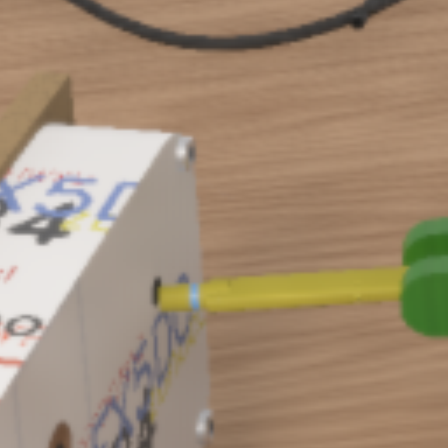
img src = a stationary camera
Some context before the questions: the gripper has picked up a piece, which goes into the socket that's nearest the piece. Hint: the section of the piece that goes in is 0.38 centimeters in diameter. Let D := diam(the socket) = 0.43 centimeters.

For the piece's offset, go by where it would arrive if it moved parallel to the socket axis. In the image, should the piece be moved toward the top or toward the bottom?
Top

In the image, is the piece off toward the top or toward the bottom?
Bottom

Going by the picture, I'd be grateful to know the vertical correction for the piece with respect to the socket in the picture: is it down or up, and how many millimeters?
Up, 1.0 mm

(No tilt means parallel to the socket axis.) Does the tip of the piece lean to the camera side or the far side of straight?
It leans to the camera side, by 7.1°.

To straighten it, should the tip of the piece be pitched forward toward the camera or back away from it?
The tip should be pitched back away from the camera.

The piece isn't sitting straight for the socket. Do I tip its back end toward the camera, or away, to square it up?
Toward

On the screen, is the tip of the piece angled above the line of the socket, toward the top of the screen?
No
